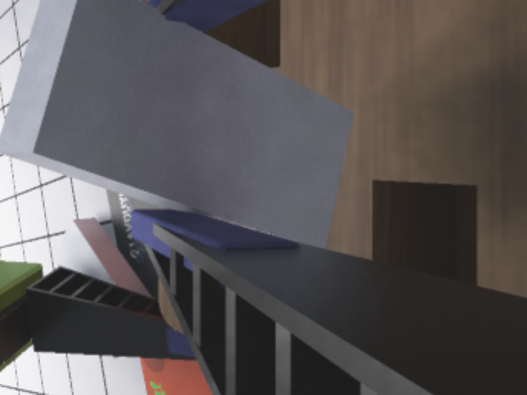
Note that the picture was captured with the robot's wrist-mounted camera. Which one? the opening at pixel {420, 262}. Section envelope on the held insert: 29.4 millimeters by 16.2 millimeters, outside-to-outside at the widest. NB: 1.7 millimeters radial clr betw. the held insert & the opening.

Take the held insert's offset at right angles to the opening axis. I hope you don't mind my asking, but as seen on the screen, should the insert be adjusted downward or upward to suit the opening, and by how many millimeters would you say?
Downward, 19 mm
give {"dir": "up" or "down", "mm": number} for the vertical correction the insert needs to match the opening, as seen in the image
{"dir": "down", "mm": 19}
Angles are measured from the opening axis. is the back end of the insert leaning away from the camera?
no
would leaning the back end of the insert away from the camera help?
yes
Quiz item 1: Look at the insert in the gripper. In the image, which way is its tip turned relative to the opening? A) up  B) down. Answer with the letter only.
B
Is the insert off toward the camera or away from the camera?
away from the camera
